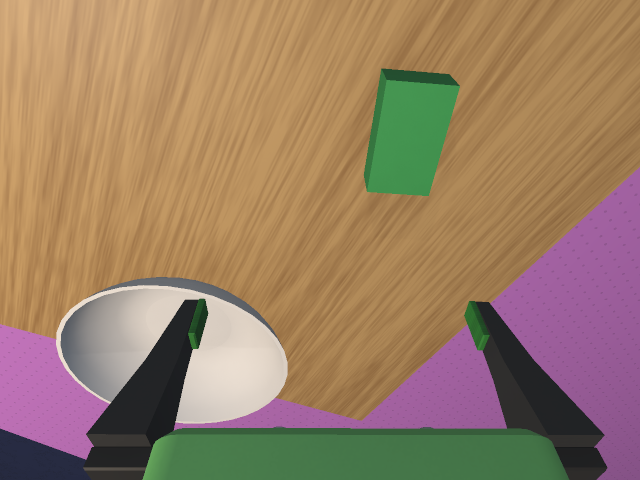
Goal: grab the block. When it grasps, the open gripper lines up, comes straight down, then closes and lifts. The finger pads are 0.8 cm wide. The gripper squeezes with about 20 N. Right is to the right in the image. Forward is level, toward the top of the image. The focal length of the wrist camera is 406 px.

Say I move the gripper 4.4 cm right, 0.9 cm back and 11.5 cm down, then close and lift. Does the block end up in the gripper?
Yes.

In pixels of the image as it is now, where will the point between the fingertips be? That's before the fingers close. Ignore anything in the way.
(399, 179)

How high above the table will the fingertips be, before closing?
1.1 cm
